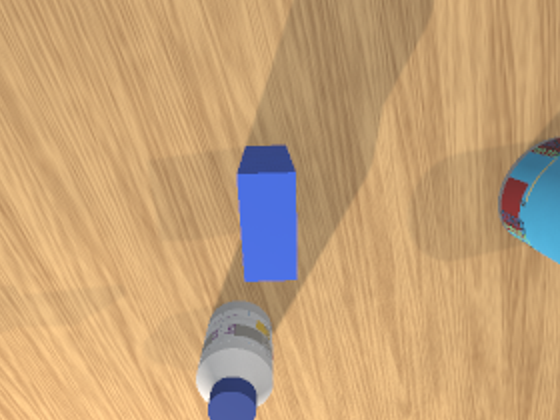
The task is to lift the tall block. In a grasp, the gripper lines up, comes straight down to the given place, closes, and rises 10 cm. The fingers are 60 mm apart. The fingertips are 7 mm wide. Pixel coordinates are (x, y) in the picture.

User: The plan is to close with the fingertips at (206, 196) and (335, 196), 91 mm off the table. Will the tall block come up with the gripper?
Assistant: Yes.
